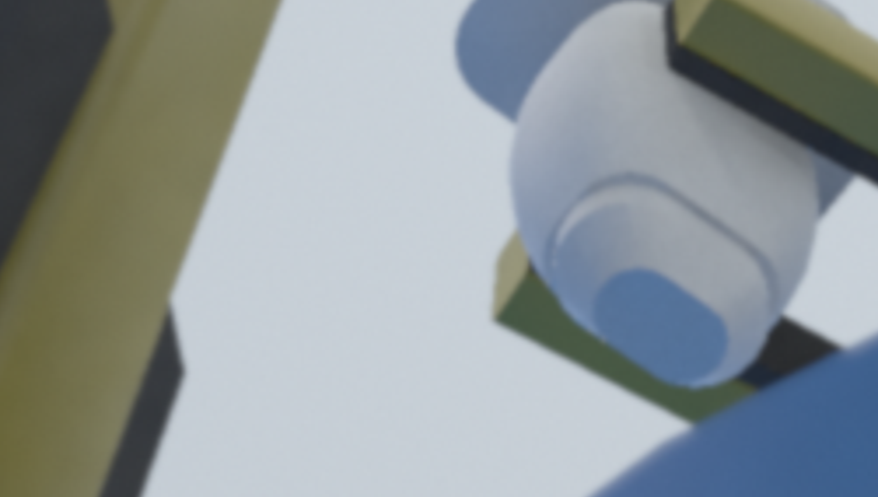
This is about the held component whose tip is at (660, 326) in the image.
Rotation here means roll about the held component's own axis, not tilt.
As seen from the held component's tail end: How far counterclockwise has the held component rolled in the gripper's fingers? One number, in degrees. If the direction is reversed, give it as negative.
+5
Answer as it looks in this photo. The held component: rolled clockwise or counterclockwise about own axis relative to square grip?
clockwise
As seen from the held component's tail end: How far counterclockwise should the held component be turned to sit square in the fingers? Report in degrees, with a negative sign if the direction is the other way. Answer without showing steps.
-5
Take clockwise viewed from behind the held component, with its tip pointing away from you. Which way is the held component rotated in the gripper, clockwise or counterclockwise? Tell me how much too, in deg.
counterclockwise, 5 degrees
